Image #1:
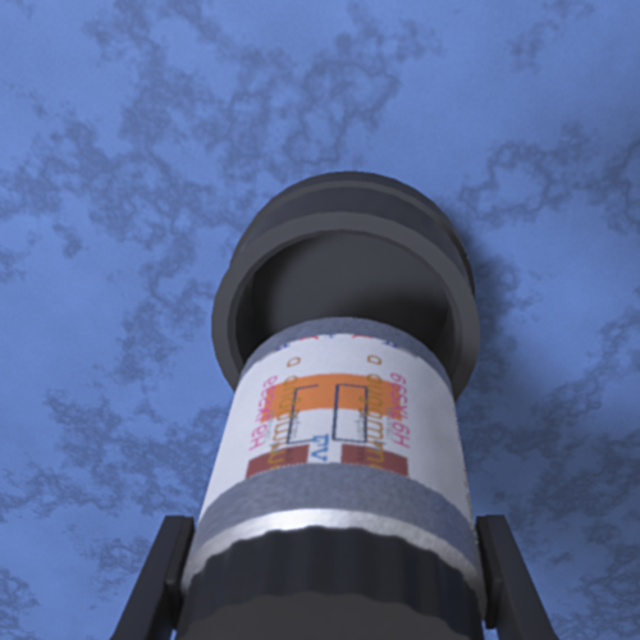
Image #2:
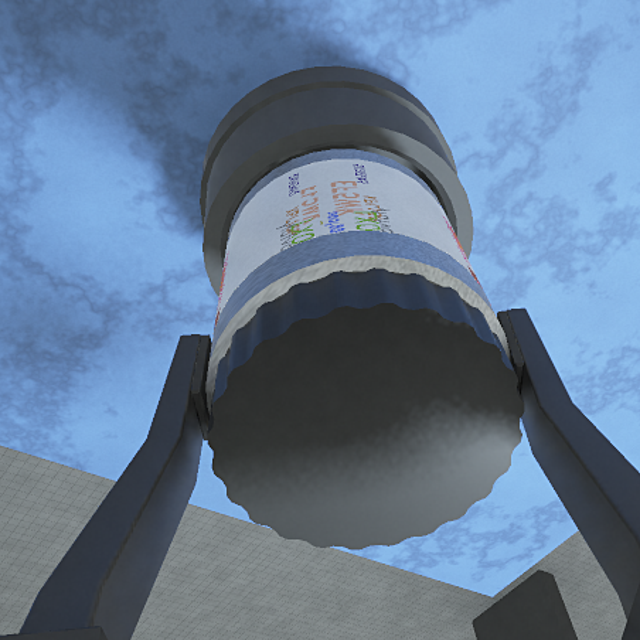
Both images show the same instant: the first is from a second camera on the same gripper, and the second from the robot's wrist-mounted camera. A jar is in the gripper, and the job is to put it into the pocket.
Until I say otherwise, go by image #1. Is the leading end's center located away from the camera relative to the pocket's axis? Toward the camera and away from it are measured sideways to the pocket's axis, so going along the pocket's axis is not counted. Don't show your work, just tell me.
yes

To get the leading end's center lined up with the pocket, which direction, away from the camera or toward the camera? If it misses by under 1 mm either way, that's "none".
toward

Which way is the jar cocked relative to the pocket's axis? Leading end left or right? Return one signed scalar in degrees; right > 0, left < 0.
-2

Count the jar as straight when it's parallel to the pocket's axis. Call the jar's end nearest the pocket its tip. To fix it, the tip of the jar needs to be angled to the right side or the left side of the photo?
It needs to be angled to the right side.

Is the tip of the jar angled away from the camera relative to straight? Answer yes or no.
no

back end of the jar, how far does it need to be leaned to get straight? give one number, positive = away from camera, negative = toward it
-7°
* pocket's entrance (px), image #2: x=341, y=249
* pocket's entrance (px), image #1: x=343, y=341
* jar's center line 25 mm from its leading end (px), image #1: x=340, y=468
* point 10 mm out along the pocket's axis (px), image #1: x=341, y=358
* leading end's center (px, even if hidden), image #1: x=344, y=400
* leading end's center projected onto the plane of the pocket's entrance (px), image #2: x=334, y=221
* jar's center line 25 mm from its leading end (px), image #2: x=347, y=299
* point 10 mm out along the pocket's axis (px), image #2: x=345, y=268
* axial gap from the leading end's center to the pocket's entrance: 0.0162 m
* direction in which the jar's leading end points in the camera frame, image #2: [-0.12, -0.46, 0.88]
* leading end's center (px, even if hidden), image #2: x=340, y=252
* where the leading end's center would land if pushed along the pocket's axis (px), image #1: x=348, y=370
